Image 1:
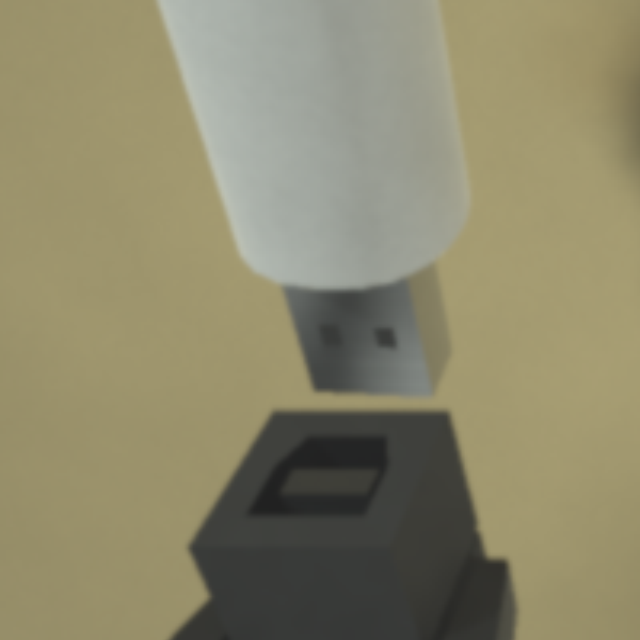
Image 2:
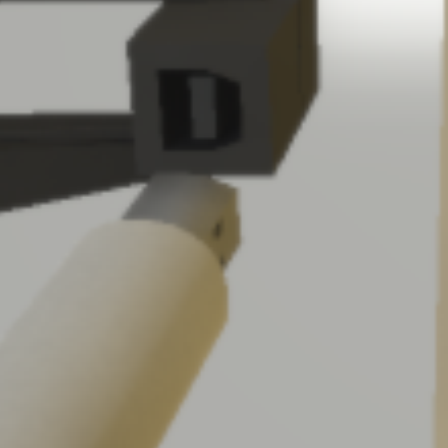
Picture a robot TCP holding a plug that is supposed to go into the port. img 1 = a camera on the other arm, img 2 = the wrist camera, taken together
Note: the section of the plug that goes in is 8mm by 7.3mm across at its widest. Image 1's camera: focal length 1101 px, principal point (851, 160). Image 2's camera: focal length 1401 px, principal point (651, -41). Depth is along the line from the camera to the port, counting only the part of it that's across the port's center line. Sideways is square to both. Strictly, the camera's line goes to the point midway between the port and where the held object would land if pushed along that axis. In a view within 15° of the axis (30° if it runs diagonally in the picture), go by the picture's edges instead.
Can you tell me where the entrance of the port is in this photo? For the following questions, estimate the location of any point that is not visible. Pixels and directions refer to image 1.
(327, 473)
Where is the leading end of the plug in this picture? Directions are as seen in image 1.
(392, 358)
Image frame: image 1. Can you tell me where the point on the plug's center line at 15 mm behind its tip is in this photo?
(351, 187)
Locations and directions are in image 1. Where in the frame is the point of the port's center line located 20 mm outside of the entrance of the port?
(250, 251)
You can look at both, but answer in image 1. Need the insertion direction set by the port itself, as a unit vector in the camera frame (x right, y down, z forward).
[0.00, 0.85, 0.52]
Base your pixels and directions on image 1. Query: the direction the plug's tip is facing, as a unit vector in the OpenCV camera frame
[-0.07, 0.82, 0.57]
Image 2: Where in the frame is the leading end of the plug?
(200, 212)
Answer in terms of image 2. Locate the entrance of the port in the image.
(200, 110)
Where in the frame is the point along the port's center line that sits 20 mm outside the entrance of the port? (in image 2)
(132, 205)
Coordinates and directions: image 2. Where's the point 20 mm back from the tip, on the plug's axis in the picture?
(112, 345)
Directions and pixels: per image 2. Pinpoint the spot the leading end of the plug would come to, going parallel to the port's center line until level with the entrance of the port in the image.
(226, 168)
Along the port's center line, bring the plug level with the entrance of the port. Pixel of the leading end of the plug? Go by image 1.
(418, 452)
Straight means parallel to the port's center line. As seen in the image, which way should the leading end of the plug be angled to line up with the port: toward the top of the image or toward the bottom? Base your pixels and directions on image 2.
bottom
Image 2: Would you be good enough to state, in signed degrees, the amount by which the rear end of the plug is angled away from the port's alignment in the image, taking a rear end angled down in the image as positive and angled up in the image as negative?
+4°
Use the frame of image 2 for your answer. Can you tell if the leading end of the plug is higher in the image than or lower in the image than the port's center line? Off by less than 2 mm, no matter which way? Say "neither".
lower
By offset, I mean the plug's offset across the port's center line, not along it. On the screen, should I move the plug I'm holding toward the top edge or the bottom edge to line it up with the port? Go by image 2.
top
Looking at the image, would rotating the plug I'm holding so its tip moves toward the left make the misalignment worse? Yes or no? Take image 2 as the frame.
No
